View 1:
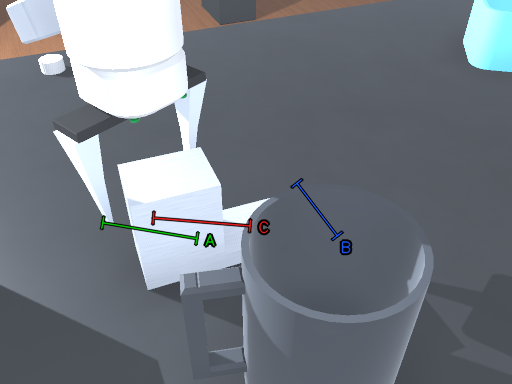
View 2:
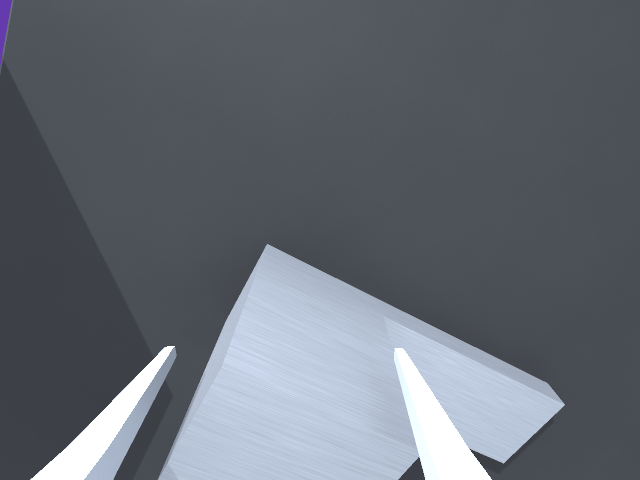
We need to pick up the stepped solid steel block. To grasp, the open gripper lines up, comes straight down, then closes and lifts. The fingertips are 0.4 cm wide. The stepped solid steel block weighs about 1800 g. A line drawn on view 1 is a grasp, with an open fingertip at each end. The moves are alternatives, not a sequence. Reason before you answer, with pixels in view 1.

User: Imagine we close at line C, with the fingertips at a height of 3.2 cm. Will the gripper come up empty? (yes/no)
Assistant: Open fingertips: (153, 218) and (250, 225)
Way in: a finger hits the stepped solid steel block at (143, 171).
Answer: yes

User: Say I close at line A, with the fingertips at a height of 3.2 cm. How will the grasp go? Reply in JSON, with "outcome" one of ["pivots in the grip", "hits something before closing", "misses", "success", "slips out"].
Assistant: Open fingertips: (102, 222) and (196, 238)
Way in: a finger hits the stepped solid steel block at (192, 188).
Answer: {"outcome": "hits something before closing"}
